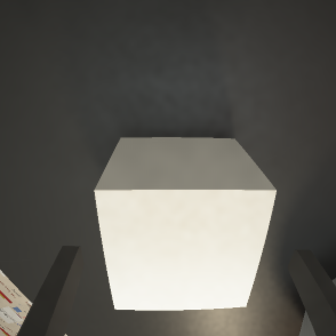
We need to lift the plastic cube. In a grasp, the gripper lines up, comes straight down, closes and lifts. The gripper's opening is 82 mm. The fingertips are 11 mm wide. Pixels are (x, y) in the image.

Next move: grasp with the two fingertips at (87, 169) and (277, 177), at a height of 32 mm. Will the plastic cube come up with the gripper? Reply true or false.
true
